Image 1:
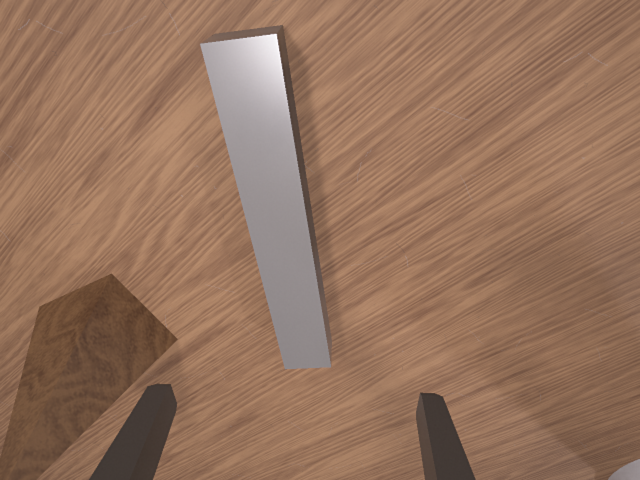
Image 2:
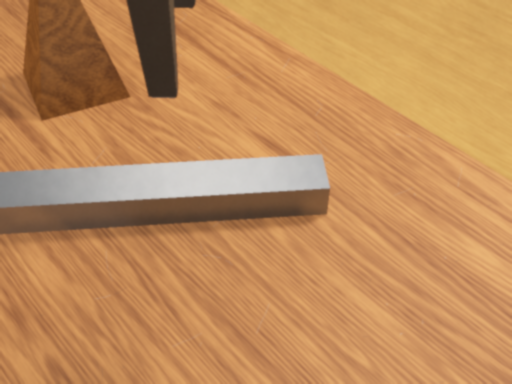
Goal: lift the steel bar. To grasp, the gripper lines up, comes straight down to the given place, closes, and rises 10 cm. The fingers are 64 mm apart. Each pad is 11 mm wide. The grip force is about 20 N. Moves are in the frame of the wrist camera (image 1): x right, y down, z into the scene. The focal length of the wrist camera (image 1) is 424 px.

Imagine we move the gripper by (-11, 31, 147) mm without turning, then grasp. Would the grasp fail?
Yes
